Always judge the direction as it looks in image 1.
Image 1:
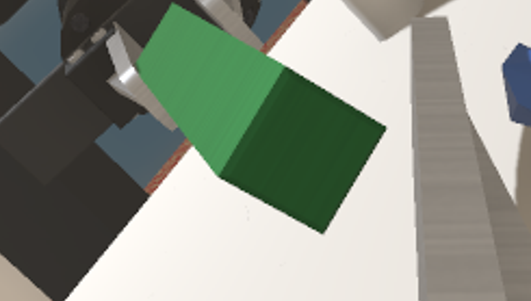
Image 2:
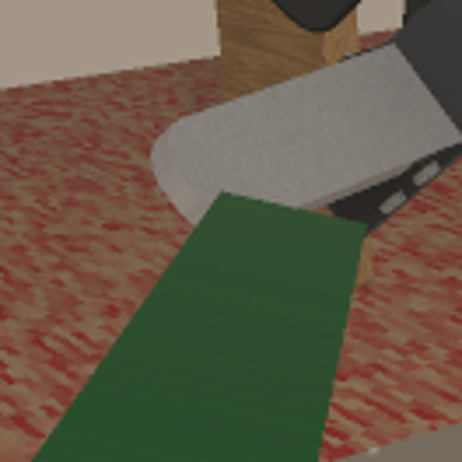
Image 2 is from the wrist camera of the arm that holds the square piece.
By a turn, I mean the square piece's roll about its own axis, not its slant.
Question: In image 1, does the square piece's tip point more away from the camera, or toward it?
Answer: toward
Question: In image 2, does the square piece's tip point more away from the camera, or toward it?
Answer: away
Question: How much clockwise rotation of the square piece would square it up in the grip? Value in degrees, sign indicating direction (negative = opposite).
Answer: 15.0
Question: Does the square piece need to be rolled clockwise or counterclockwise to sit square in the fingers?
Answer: clockwise
